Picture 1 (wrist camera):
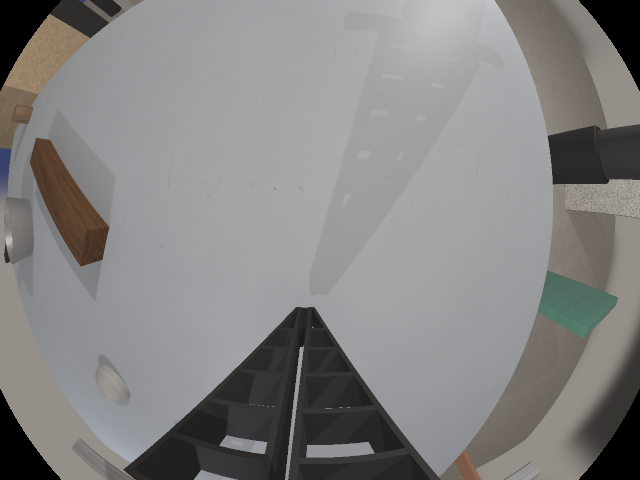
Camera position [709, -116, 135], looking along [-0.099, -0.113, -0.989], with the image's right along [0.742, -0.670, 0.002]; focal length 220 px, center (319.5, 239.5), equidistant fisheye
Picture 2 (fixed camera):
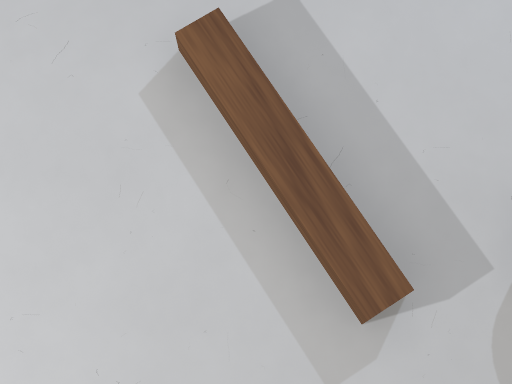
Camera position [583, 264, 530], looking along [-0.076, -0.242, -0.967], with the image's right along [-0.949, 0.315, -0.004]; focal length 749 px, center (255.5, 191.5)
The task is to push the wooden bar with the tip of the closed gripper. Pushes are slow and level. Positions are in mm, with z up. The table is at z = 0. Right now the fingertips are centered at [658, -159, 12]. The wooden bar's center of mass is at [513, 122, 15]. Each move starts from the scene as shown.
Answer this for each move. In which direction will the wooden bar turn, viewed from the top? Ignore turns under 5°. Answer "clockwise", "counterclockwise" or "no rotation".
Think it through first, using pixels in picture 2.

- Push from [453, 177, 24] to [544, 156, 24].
Center of mass: [288, 161]
Path: [396, 204] to [262, 216]
Looking along the push, its line passes 41 mm left of the center of mass.
Pushing on the left turns it clockwise.
Answer: clockwise

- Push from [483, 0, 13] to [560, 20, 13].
Center of mass: [288, 161]
Path: [273, 6] to [184, 57]
Looking along the push, its line passes 110 mm right of the center of mass.
Pushing on the right turns it counterclockwise.
Answer: counterclockwise

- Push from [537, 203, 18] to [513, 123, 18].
Center of mass: [288, 161]
Path: [294, 278] to [289, 161]
Looking along the push, its line passes 1 mm right of the center of mass.
The fingertip meets that side 59° from head-on, so it slides along it, and the force ends up right of the center of mass.
That turns it counterclockwise.
Answer: counterclockwise
